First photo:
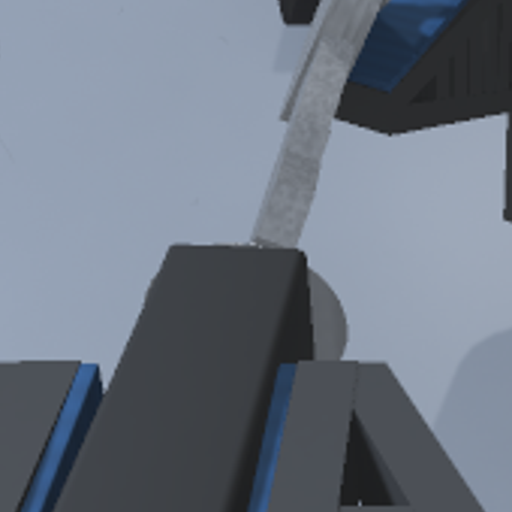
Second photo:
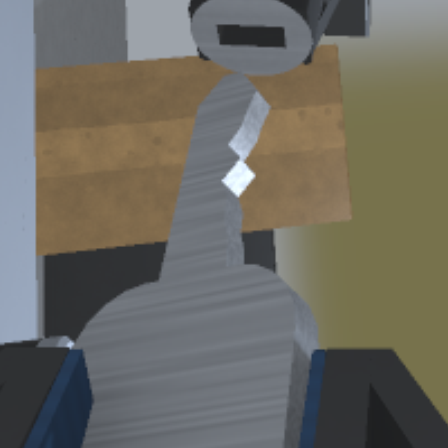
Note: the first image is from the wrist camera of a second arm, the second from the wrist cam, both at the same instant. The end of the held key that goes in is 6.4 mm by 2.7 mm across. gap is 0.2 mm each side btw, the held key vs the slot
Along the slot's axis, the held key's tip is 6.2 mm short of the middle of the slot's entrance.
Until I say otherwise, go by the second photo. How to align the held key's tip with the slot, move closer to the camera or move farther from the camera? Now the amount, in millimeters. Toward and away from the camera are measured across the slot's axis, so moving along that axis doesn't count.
Farther, 0.1 mm
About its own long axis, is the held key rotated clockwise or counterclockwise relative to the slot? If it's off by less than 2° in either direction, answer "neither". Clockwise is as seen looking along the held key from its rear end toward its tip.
Counterclockwise
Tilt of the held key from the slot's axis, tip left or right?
Left
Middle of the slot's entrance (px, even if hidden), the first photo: (245, 324)
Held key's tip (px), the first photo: (270, 253)
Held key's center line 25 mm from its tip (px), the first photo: (337, 36)
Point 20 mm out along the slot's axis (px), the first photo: (310, 125)
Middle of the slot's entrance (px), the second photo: (251, 35)
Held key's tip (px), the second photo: (239, 81)
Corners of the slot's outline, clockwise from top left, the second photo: (215, 23), (283, 26), (286, 47), (220, 44)
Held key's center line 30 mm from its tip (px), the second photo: (178, 405)
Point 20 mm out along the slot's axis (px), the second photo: (210, 208)
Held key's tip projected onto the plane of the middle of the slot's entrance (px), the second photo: (251, 34)
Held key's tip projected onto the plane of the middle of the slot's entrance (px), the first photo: (247, 325)
